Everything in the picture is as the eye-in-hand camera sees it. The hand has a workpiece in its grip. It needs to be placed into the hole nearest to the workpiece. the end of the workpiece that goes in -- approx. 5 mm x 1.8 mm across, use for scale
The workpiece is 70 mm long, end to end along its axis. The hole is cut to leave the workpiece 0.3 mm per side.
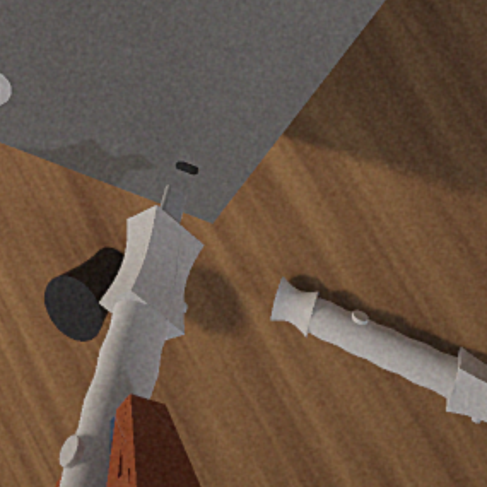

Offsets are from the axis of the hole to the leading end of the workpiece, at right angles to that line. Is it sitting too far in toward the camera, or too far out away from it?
Too far in toward the camera
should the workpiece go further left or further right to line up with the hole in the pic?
further right
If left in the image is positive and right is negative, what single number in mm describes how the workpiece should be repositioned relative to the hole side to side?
-2.9 mm
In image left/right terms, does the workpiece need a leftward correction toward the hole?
No
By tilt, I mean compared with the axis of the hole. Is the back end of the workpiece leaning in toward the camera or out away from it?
away
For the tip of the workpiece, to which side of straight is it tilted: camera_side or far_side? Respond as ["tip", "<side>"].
["tip", "camera_side"]
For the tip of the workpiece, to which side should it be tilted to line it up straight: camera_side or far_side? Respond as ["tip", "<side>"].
["tip", "far_side"]
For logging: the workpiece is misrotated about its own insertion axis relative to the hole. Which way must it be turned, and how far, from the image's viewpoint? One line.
counterclockwise 15 degrees
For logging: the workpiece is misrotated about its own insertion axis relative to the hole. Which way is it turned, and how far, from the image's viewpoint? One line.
clockwise 15 degrees
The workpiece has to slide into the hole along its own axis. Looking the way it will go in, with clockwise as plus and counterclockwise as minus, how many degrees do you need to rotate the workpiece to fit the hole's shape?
-15°
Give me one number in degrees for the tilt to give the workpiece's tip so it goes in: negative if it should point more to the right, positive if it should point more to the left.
+18°
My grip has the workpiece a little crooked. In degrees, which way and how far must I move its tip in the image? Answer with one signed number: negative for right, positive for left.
18°
